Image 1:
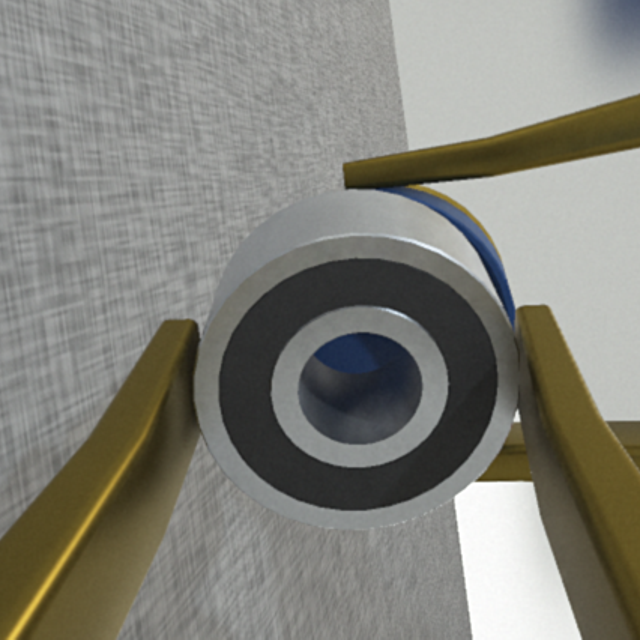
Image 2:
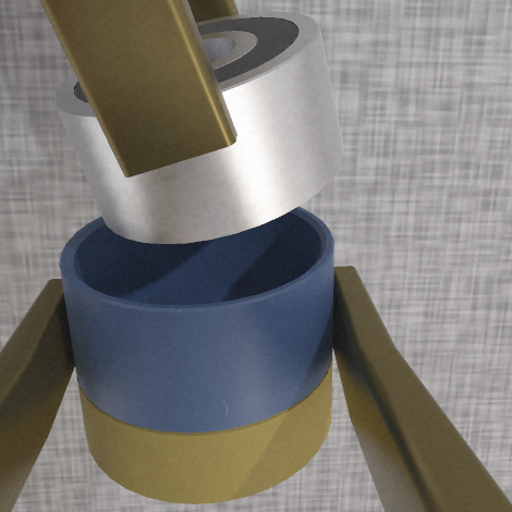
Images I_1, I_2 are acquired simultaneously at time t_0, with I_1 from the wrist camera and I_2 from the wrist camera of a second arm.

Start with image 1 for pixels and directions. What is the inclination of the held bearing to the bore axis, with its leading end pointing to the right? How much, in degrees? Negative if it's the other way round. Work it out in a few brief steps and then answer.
Leading end at (356, 325)
20 mm back along its center line: (360, 382)
If it were straight, that would be at (338, 355)
The difference has a component of 20.6 px to the right
At about 7.23 px/mm, that's 20.6 / 7.23 = 2.8 mm
Its back end leans asin(2.8 / 20) = 8° that way, so its leading end points to the left
So: -8
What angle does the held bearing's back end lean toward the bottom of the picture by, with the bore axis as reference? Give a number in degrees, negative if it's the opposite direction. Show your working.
Leading end at (356, 325)
20 mm back along its center line: (360, 382)
If it were straight, that would be at (338, 355)
The difference has a component of 28.8 px toward the bottom of the picture
At about 7.13 px/mm, that's 28.8 / 7.13 = 4.0 mm
Its back end leans asin(4.0 / 20) = 12° that way, so its leading end points toward the top of the picture
So: +12
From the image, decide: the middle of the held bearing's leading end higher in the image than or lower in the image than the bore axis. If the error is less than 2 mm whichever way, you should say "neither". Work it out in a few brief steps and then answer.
Leading end at (356, 325), bore at (374, 336)
Gap along the axis ≈ 12.7 mm
Pushed straight in, it lands at (365, 309)
Its miss has a component of 26.4 px toward the top of the picture
Scale that way ≈ 5.69 px/mm
Offset = 26.4 / 5.69 = 4.6 mm
So: Higher
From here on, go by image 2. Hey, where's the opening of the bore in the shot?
(199, 239)
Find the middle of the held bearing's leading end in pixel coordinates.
(221, 172)
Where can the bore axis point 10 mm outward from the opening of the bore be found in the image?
(195, 189)
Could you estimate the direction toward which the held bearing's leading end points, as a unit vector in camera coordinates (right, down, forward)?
[0.23, 0.85, 0.47]
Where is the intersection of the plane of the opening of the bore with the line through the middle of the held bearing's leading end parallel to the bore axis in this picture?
(225, 236)
